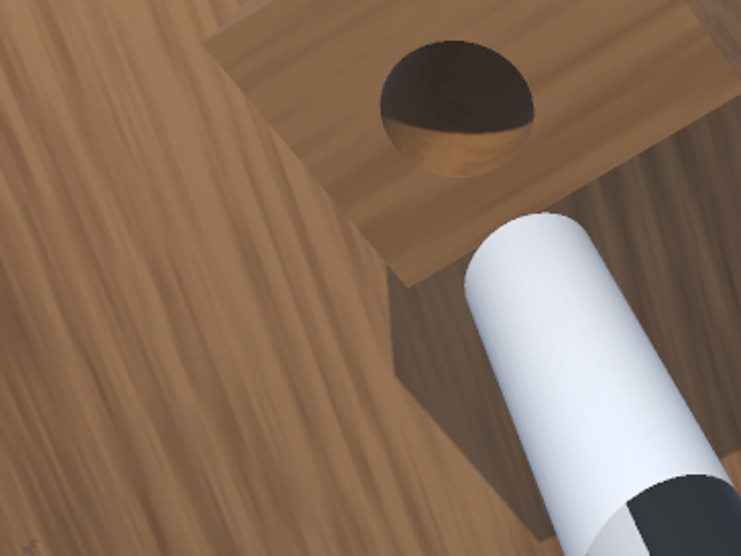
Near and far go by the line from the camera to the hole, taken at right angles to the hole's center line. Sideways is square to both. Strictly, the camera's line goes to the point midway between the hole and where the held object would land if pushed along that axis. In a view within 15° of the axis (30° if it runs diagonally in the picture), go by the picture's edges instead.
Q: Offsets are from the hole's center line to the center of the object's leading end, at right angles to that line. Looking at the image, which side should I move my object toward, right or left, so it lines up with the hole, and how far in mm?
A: Left, 12.0 mm

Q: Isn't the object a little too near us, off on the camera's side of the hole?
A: No

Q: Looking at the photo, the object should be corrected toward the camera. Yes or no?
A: Yes

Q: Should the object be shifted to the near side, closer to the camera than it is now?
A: Yes

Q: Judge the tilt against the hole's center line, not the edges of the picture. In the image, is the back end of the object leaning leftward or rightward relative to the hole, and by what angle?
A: Rightward, 23°

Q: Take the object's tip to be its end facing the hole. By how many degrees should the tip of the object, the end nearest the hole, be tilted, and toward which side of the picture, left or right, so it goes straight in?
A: 23° to the right

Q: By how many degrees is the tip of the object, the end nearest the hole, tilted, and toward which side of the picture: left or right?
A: 23° to the left
